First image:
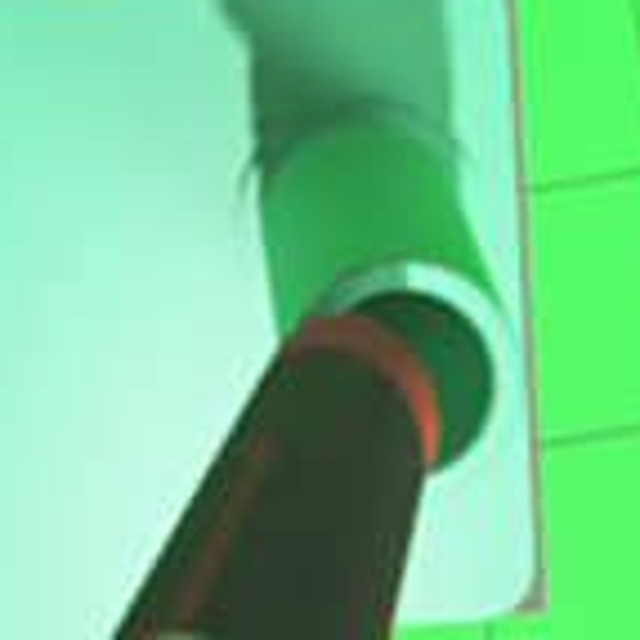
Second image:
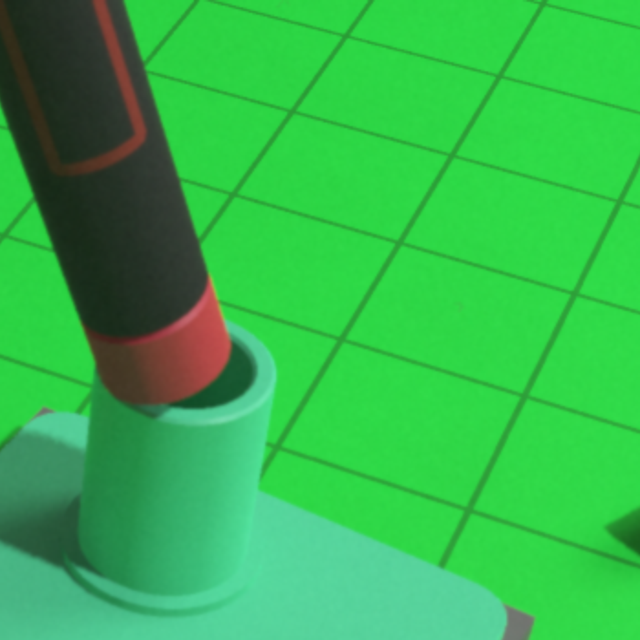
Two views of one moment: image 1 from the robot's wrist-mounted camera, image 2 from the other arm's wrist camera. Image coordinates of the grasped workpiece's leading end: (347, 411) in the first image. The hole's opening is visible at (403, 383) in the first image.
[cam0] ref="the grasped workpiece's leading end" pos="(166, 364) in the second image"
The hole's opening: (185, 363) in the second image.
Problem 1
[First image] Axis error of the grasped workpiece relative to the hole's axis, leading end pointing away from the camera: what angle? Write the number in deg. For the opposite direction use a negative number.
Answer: +17.5

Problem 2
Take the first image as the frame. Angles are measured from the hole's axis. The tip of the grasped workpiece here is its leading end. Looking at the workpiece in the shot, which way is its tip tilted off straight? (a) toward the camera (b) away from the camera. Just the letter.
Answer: b

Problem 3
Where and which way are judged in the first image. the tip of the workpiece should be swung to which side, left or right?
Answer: left

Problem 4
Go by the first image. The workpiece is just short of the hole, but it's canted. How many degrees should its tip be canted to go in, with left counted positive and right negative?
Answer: +9.7°

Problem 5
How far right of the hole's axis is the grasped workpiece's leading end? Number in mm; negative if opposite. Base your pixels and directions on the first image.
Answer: -5

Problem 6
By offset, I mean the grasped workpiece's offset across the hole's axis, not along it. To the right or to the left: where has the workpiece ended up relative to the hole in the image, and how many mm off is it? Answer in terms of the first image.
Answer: To the left, 5 mm
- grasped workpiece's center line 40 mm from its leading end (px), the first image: (265, 624)
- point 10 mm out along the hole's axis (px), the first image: (424, 460)
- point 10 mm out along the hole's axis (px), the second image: (195, 289)
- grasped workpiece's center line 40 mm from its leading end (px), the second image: (64, 62)
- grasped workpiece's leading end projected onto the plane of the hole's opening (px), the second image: (163, 387)
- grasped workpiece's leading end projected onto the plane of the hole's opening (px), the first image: (342, 387)

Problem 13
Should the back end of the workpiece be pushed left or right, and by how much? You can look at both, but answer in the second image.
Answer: Right, 19.1°

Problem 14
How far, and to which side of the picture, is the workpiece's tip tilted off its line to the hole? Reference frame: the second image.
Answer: 19.1° to the right

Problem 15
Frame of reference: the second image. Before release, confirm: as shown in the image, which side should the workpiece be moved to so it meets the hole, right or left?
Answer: Right

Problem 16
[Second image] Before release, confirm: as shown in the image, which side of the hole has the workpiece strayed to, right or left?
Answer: Left

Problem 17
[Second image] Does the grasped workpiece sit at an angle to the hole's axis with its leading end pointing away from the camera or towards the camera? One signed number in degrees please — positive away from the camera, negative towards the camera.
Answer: +5.9

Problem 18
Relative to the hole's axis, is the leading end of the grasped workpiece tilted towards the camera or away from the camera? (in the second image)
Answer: away
